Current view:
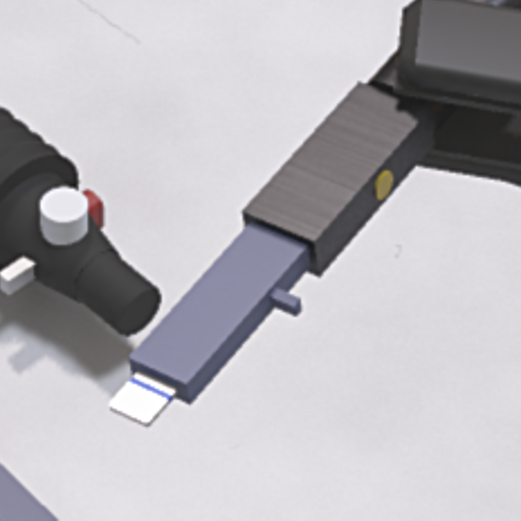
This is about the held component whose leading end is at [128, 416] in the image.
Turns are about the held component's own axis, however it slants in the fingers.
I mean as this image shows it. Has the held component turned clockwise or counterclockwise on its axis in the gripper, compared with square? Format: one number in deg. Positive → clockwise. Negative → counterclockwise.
-17

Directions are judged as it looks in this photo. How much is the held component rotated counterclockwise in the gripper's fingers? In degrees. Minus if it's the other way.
+17
